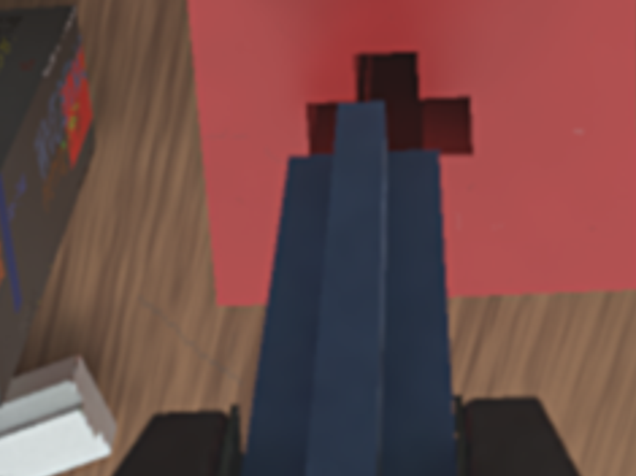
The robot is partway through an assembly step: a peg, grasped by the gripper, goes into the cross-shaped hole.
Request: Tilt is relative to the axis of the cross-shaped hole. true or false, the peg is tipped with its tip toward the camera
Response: false
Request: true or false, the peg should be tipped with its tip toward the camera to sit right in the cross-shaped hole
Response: true
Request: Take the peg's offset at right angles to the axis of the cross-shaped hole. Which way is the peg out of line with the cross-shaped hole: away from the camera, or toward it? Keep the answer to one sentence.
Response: It is out of line away from the camera.
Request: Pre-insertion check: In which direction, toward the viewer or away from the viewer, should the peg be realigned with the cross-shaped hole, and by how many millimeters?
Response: Toward the viewer, 0.7 mm
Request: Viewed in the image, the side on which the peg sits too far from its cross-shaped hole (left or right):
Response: Left
